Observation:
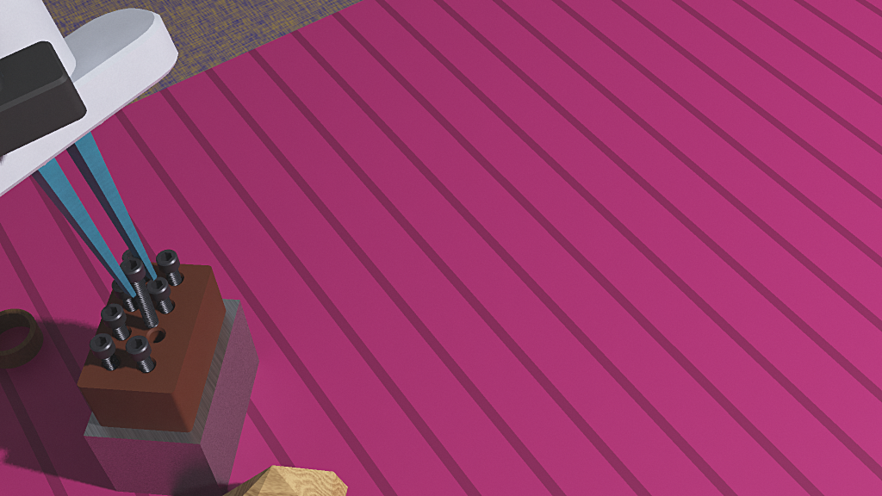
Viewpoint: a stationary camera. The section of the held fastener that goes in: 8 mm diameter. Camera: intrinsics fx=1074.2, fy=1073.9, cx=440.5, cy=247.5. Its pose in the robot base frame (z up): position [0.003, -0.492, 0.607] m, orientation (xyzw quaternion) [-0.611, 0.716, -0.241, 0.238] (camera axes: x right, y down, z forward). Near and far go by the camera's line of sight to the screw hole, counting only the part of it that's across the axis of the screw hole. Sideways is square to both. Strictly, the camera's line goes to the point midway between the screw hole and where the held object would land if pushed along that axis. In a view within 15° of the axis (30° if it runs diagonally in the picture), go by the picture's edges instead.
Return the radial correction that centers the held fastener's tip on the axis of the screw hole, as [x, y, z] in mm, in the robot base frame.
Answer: [-6.2, -1.6, 0.0]

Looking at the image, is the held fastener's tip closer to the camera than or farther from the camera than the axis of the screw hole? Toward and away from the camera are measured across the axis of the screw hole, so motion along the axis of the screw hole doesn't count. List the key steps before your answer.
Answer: Lower end at (152, 323), screw hole at (156, 335)
Gap along the axis ≈ 3.5 mm
Pushed straight in, it lands at (153, 326)
Its miss has a component of 8.7 px farther from the camera
Scale that way ≈ 1.37 px/mm
Offset = 8.7 / 1.37 = 6.4 mm
Answer: farther

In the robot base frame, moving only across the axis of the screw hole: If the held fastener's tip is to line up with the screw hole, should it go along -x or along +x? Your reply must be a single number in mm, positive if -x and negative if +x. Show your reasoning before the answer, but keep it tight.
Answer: Move right ≈ -0.6 mm, along [0.34, -0.94, 0.00]
Move farther from the camera ≈ -6.4 mm, along [0.94, 0.34, 0.00]
x: -0.6 × 0.34 + -6.4 × 0.94 = -6.2 mm
Answer: +6.2

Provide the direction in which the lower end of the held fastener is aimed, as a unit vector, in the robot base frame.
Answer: [-0.03, 0.03, -1.00]

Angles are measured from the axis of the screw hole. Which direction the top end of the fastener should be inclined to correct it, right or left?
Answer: It should be inclined to the left.

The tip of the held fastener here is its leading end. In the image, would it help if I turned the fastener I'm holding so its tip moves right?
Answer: Yes

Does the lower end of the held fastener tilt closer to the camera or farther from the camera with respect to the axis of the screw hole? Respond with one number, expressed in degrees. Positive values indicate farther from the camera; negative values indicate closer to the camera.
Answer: -1

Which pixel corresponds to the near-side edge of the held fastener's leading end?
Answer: (154, 327)

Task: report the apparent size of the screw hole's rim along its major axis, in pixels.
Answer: 16

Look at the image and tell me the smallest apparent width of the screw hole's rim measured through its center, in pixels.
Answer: 12

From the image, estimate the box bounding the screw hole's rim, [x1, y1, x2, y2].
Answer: [148, 329, 163, 341]

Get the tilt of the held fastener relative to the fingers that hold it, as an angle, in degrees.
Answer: 17

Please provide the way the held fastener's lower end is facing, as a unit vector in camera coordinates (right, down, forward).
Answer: [0.02, 0.66, 0.75]

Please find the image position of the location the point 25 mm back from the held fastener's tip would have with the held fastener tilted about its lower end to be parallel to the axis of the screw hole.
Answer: (140, 296)

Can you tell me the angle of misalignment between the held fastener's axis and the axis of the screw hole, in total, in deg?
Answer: 2
